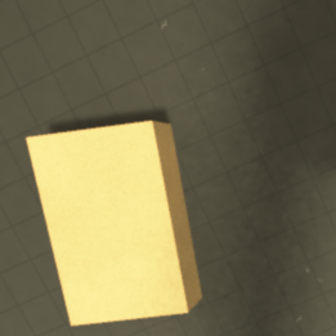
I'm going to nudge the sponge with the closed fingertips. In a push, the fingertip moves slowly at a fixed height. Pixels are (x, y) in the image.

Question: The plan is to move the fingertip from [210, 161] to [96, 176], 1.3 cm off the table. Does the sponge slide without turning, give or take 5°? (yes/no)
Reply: no
